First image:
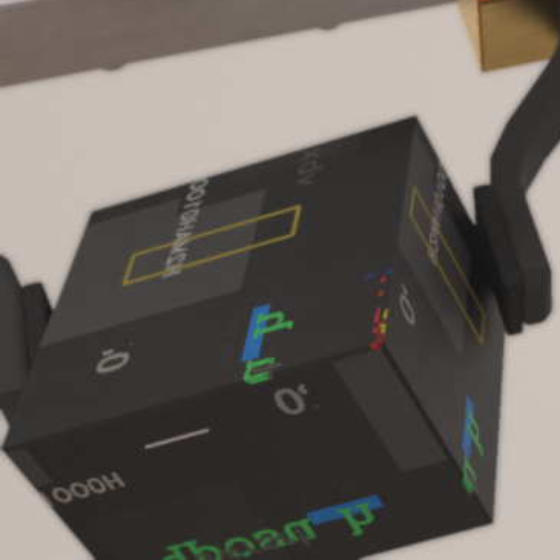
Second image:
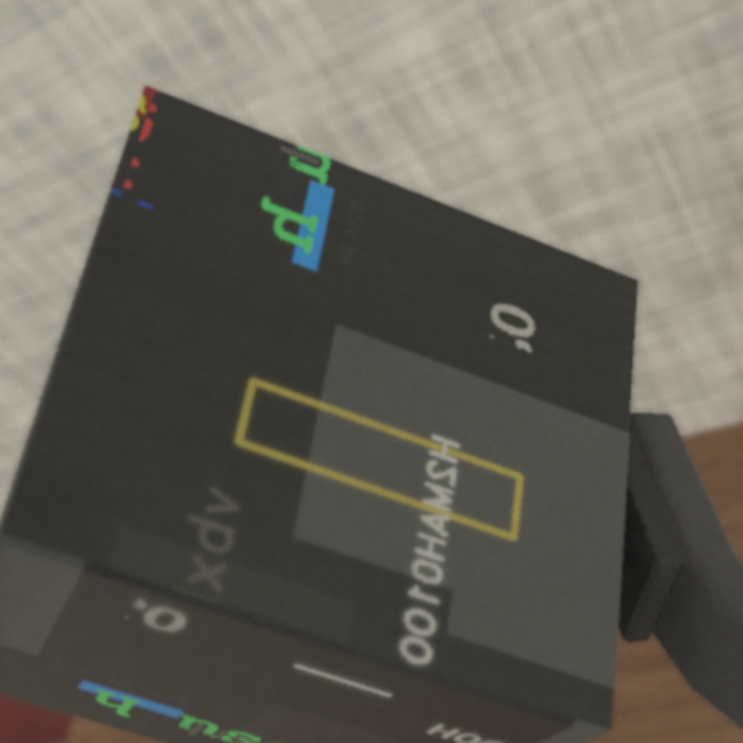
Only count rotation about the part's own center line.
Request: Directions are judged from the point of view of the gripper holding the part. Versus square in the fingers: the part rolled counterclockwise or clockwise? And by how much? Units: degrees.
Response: 17° clockwise
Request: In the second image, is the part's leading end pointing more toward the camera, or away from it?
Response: away
